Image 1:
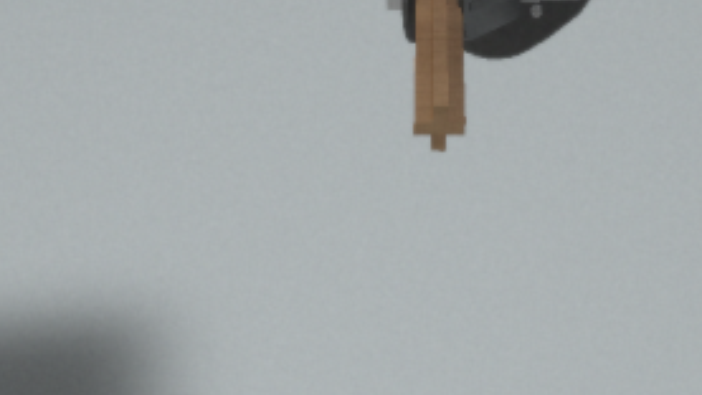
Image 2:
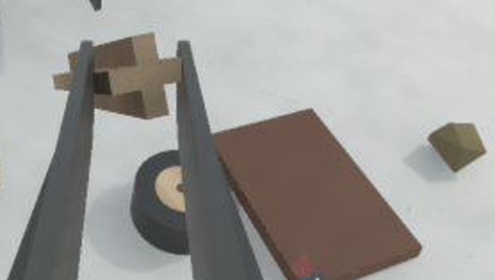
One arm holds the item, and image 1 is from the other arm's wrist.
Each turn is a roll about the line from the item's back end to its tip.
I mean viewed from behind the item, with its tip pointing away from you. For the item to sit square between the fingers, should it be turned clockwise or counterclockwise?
Clockwise
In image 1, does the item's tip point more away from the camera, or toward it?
Toward
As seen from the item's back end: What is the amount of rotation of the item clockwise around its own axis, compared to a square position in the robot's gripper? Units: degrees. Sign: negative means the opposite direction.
-11
